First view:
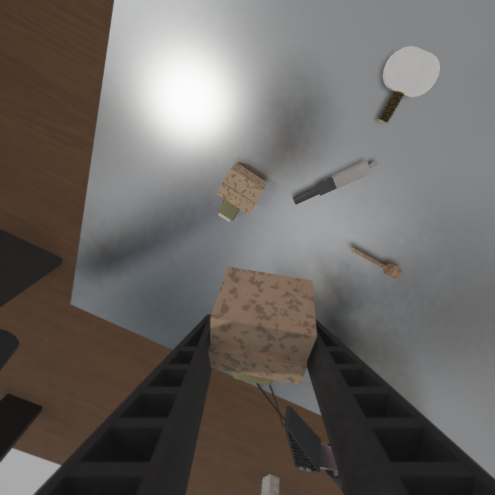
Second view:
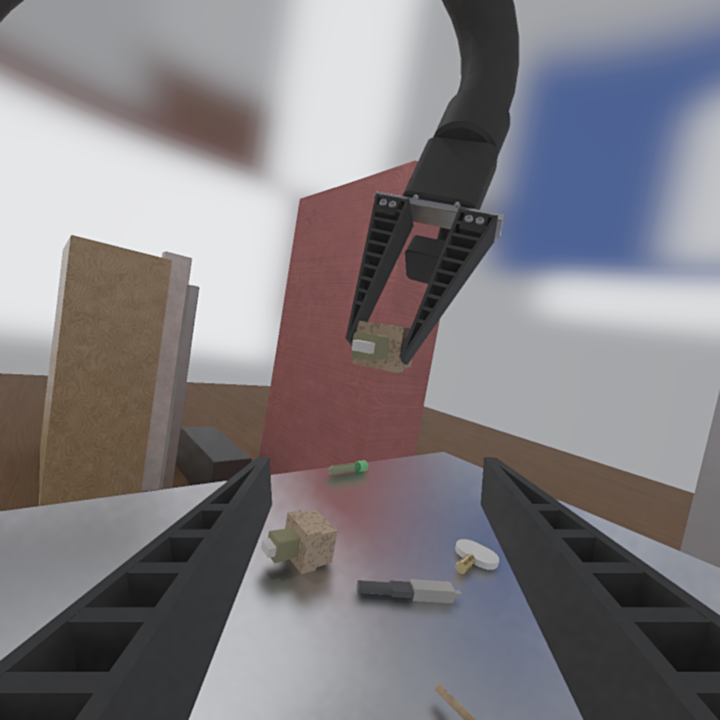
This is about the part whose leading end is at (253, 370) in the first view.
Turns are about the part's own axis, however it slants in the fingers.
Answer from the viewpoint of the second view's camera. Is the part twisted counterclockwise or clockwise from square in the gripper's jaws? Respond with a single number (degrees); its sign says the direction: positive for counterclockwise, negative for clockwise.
+8
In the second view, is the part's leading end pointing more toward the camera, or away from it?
Toward
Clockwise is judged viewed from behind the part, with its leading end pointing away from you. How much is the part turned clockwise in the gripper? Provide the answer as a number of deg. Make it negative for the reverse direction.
+8
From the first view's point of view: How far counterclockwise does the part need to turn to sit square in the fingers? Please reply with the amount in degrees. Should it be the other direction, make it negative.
+8
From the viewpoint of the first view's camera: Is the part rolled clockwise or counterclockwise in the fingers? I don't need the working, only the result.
Clockwise
